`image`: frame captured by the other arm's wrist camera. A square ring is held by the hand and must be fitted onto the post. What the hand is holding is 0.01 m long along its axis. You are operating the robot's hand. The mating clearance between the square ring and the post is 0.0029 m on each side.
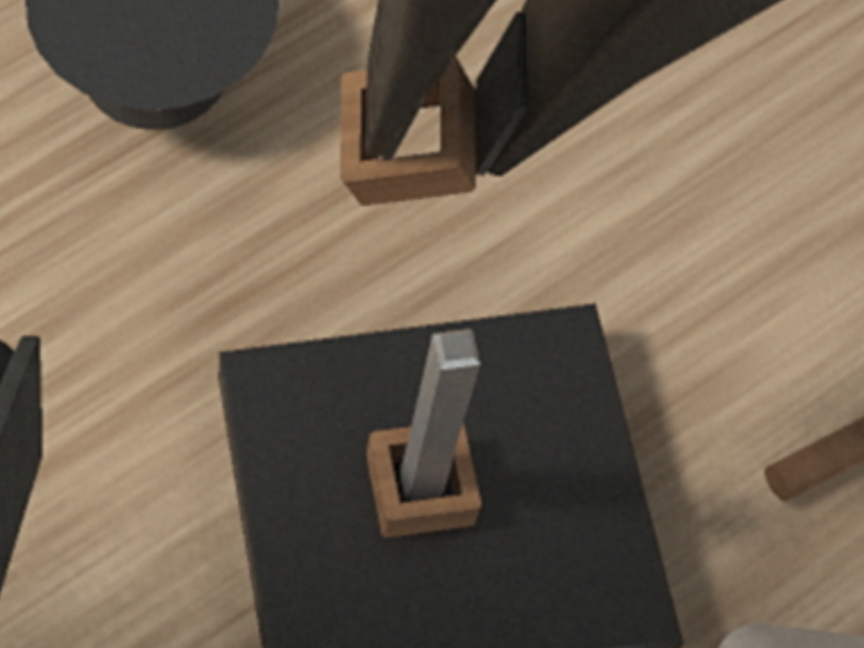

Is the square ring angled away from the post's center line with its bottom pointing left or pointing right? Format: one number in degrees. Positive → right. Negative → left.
20.2
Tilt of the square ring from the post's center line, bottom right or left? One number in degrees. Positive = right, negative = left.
20.2
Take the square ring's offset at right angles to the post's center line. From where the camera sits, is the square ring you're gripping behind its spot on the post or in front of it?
Behind
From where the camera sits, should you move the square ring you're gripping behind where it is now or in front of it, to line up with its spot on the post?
In front
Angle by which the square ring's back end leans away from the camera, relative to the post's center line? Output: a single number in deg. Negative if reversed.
-10.0
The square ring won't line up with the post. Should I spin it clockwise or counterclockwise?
Spin it 11.4° counterclockwise.
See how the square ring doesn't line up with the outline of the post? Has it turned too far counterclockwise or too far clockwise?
clockwise
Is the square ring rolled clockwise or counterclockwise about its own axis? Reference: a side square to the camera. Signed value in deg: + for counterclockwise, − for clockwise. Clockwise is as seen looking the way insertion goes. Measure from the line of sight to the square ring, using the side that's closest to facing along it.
-29.7
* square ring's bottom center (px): (417, 145)
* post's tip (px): (457, 346)
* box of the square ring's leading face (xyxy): [359, 83, 476, 207]
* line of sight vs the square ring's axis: 30.5°
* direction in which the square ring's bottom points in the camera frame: [0.36, 0.34, 0.87]
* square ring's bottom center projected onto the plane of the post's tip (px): (395, 268)
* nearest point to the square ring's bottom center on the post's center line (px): (487, 231)
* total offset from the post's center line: 18.2 mm
